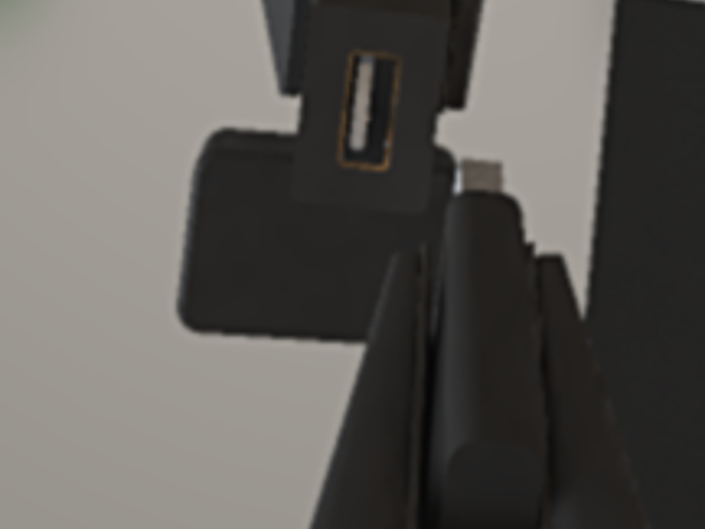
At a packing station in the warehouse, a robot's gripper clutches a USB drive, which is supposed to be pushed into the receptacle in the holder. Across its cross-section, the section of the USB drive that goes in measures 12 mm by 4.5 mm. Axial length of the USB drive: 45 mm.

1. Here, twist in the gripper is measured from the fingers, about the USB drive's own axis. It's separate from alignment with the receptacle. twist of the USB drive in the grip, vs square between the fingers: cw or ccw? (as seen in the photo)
cw

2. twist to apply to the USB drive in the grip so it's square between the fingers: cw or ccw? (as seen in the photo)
ccw

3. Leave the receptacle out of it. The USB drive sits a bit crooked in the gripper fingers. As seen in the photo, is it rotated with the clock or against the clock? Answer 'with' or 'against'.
with

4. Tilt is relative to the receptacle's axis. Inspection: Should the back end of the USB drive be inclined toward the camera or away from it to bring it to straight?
The back end should be inclined 2° away from the camera.

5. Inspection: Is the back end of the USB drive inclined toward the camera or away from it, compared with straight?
The back end is inclined 2° toward the camera.

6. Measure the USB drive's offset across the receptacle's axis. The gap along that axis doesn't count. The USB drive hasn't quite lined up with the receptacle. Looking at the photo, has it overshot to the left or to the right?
It has overshot to the right.

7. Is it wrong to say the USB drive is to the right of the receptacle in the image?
No

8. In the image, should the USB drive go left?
Yes

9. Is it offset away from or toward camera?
Away

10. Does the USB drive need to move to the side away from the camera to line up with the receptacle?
No
